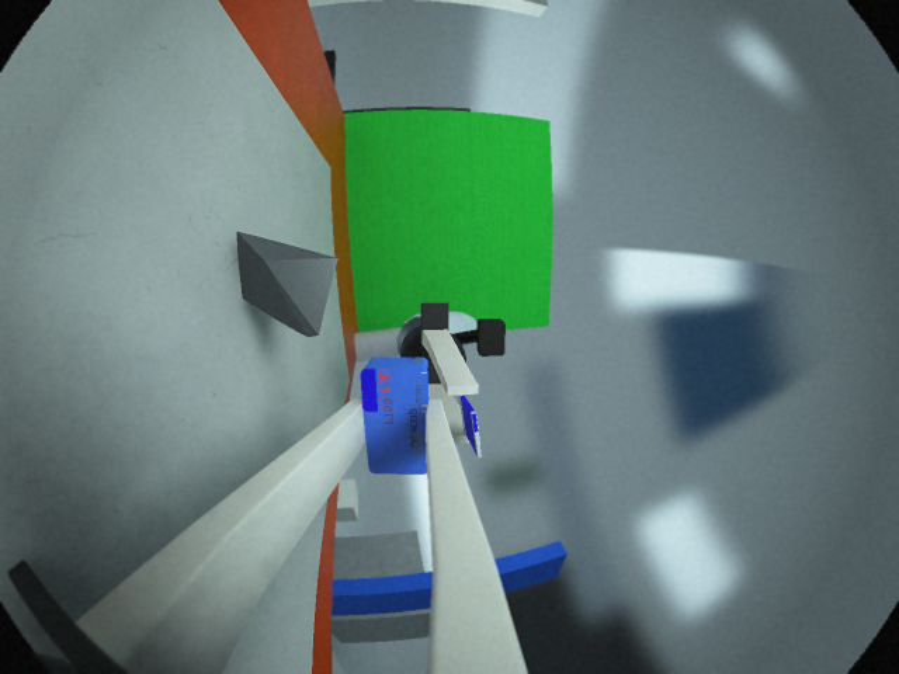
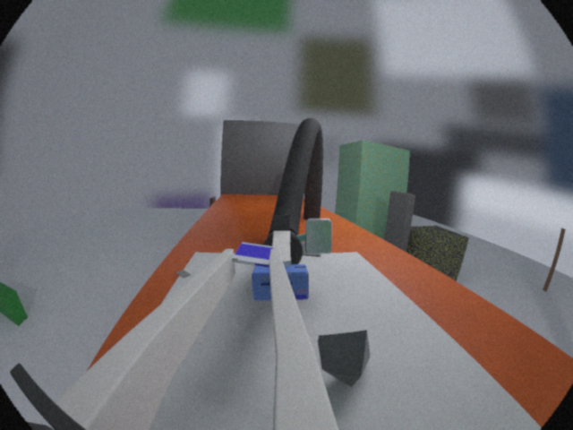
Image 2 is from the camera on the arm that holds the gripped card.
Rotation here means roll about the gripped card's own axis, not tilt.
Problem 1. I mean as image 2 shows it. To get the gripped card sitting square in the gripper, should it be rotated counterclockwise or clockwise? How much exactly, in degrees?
Counterclockwise, 8.9°
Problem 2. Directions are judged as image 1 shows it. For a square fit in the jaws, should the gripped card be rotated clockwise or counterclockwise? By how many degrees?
Clockwise, 8.9°
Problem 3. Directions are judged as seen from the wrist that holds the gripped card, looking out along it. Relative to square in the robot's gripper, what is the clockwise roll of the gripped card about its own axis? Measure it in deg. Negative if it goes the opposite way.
8.9
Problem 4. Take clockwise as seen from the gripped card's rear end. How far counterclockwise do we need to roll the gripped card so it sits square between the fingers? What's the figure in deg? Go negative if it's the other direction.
8.9
